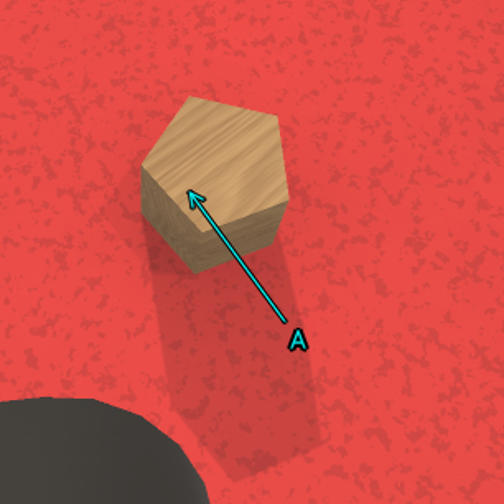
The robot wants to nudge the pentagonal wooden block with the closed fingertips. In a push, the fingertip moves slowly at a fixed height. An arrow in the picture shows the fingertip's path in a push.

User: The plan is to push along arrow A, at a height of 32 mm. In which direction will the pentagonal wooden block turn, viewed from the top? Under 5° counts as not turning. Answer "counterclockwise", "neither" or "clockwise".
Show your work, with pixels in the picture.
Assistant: The push goes from [284, 321] to [190, 192].
In the picture, it goes mostly up.
The center of mass is at [215, 186]. Projected to the push's height, it's at [218, 169].
The push's line passes left of the center of mass.
Pushing up, left of the center of mass, turns it clockwise.
Answer: clockwise
